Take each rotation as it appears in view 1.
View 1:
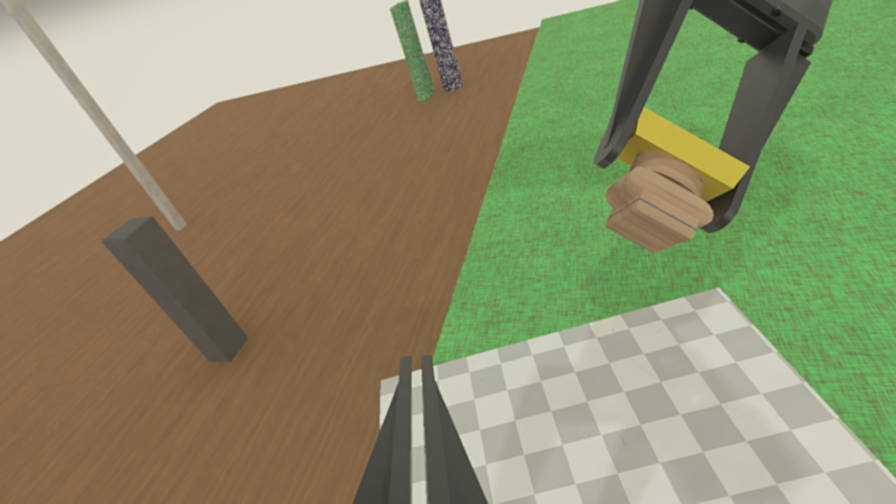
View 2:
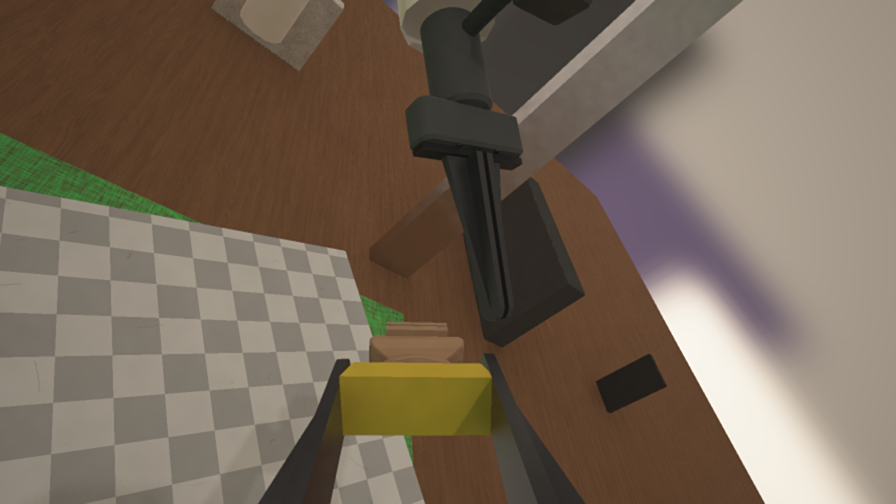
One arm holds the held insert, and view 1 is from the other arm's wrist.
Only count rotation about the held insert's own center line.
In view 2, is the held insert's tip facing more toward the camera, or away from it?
Away
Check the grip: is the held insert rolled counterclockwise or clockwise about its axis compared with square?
Counterclockwise
